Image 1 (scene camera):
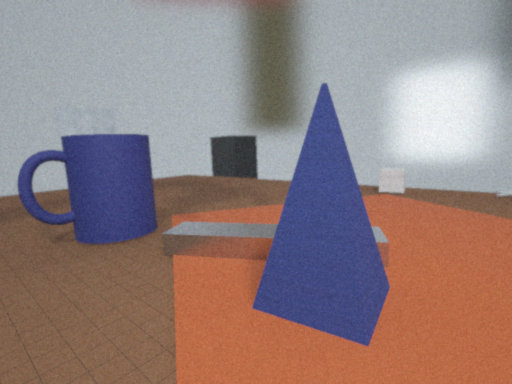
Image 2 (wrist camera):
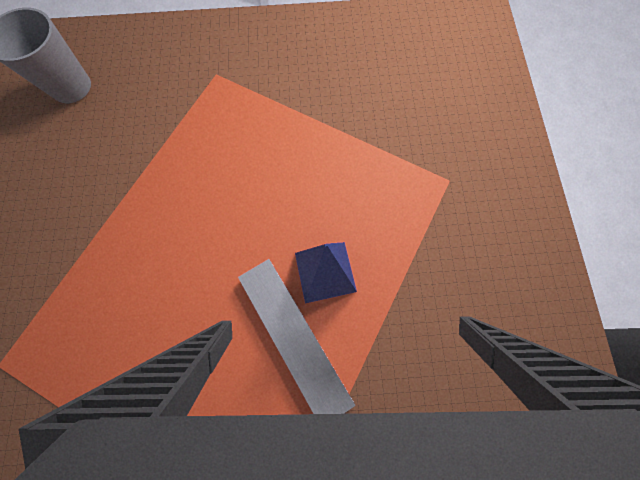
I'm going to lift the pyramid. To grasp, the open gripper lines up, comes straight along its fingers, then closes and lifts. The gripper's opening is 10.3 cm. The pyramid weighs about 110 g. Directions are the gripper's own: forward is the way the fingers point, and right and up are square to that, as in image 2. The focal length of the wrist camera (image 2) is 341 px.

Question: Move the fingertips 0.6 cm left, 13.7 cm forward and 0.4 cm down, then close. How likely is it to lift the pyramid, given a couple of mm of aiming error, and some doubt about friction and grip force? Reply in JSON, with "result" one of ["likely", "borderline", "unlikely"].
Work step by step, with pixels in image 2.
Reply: Open fingertips: [266, 267] and [387, 265]
Their height above the table: 8.2 cm
Way in: clear.
The fingers overlap it by 0.2 cm from their tips.
They meet a corner or a slope.
That's too steep for friction to hold.
Answer: {"result": "unlikely"}
